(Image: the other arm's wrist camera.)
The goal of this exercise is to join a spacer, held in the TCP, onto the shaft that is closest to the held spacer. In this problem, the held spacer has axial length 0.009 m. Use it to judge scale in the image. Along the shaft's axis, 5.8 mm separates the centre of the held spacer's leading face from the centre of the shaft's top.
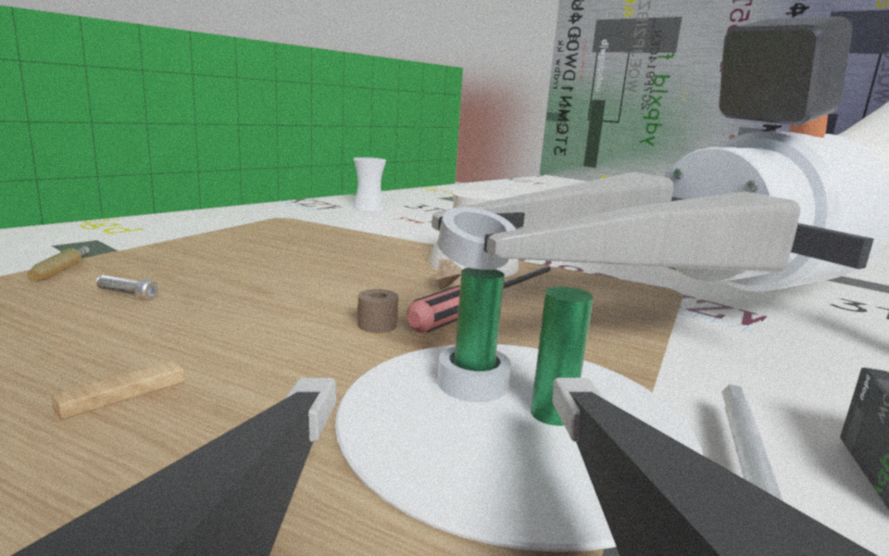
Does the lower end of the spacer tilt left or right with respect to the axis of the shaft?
Left

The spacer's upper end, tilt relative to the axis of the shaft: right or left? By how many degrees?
Right, 10°

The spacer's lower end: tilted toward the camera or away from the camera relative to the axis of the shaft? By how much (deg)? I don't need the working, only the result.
Away, 14°

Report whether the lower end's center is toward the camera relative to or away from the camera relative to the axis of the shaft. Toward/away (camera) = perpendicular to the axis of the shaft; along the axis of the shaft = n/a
Away
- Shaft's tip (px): (482, 272)
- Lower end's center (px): (473, 249)
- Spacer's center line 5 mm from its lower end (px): (476, 236)
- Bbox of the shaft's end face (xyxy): [461, 266, 504, 279]
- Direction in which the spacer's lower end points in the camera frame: [-0.21, 0.83, 0.52]
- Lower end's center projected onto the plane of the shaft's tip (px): (471, 267)
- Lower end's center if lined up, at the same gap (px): (484, 255)
